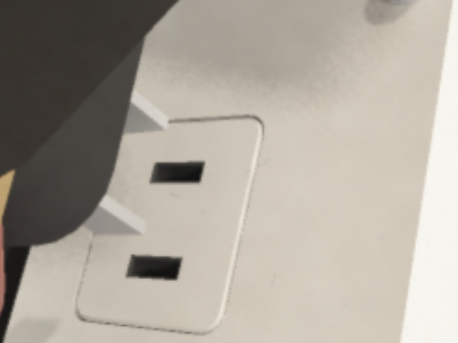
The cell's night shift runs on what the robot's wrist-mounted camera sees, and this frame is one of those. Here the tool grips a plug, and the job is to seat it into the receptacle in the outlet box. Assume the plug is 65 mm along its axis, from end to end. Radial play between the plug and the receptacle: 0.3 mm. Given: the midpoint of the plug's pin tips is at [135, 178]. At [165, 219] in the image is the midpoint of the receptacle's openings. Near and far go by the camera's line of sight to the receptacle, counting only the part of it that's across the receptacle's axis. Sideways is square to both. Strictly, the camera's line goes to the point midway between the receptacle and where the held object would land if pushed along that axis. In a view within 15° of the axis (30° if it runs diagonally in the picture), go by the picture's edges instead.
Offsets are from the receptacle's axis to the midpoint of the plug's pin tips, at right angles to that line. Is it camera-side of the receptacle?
Yes.

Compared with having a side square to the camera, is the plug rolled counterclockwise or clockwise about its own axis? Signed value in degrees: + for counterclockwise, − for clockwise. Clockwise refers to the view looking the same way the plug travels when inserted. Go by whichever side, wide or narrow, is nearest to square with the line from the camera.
+31

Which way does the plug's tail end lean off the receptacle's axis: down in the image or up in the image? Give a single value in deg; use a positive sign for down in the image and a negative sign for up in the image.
0

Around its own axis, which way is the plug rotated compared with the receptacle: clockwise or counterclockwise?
Counterclockwise

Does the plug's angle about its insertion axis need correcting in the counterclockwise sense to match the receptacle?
No.
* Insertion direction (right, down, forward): [0.65, 0.43, 0.62]

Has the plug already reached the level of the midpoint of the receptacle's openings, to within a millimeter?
No
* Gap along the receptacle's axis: 13 mm
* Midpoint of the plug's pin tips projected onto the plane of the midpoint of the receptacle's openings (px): [194, 220]
